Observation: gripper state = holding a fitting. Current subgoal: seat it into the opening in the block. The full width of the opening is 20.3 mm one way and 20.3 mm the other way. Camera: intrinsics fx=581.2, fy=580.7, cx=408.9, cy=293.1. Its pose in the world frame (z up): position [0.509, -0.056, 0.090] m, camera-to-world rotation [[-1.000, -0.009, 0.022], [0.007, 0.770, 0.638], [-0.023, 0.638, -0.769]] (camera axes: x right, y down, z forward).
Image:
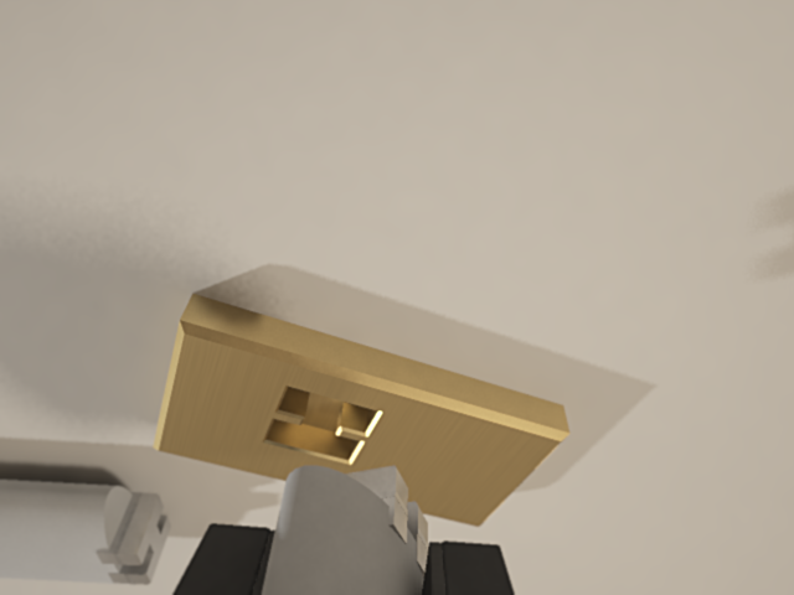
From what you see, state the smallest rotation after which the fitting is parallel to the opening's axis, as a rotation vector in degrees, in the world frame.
[0, 0, 0]
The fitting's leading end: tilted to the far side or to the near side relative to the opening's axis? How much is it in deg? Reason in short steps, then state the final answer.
Leading end at [364, 500]
10 mm back along its center line: [359, 557]
If it were straight, that would be at [359, 557]
The difference has a component of 0.1 px to the near side
At about 2.99 px/mm, that's 0.1 / 2.99 = 0.0 mm
Its tail end leans asin(0.0 / 10) = 0° that way
Final answer: 0 degrees
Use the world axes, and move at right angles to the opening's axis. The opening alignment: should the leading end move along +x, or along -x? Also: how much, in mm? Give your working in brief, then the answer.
Move right ≈ -10.4 mm, along [-0.99, 0.16, 0.00]
Move to the far side ≈ 15.1 mm, along [0.16, 0.99, 0.00]
x: -10.4 × -0.99 + 15.1 × 0.16 = 12.7 mm
Final answer: +x, 12.7 mm
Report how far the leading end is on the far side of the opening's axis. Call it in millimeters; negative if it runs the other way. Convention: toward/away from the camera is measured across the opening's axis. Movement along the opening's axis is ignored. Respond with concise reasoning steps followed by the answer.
Leading end at [364, 500], opening at [320, 427]
Gap along the axis ≈ 25.4 mm
Pushed straight in, it lands at [374, 388]
Its miss has a component of 44.9 px to the near side
Scale that way ≈ 2.97 px/mm
Offset = 44.9 / 2.97 = 15.1 mm
Final answer: -15.1
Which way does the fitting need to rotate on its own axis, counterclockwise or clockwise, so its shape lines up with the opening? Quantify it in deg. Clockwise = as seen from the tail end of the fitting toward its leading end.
Clockwise, 40 degrees
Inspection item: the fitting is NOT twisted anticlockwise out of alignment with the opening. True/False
False
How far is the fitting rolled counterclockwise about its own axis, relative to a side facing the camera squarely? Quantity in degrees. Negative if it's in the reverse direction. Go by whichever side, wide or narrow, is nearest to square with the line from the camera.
+23
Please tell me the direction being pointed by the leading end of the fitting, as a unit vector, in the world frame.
[0.00, 0.00, -1.00]
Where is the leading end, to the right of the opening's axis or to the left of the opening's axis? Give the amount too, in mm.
Right, 10.4 mm
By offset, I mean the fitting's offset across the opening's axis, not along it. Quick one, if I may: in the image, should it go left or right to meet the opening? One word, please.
left
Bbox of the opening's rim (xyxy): [267, 388, 375, 462]
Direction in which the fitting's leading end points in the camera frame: [0.02, -0.64, 0.77]
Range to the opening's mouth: 13.4 cm
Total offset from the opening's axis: 18.3 mm
